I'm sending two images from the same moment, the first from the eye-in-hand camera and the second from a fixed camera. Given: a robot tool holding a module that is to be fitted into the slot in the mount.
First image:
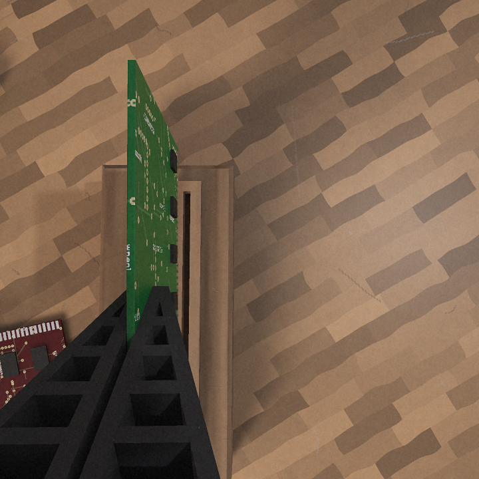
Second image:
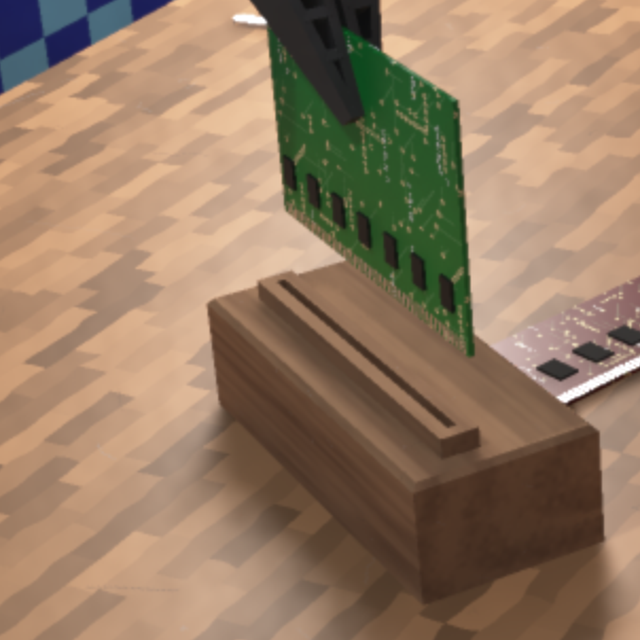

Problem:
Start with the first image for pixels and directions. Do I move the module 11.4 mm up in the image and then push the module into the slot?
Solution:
Not yet. That move goes the wrong way. Shift the module 11.4 mm down in the image. Then guide it straight in.
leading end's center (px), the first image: (175, 297)
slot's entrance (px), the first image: (185, 324)
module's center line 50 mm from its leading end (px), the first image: (146, 305)
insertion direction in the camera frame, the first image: [0.00, 0.06, 1.00]
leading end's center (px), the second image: (374, 279)
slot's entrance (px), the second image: (361, 348)
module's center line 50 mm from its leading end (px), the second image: (359, 96)
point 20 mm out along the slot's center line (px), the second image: (354, 279)
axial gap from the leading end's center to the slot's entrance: 24.4 mm
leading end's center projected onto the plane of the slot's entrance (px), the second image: (382, 365)
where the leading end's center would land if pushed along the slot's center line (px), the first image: (184, 293)
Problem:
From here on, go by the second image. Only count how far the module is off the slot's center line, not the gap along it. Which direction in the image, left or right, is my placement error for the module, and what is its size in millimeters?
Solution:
Right, 5.0 mm
